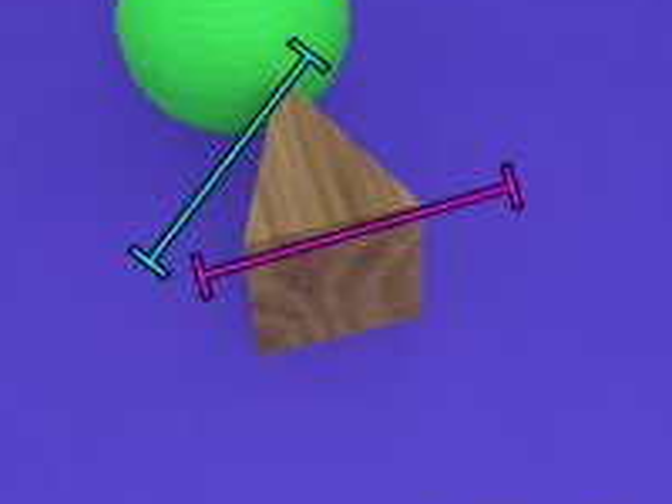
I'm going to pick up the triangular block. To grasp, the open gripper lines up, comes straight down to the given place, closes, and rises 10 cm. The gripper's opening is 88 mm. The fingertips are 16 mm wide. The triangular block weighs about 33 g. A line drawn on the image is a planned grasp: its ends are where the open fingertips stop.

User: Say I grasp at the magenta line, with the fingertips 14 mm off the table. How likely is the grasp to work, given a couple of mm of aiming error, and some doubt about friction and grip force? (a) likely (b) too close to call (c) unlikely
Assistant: a
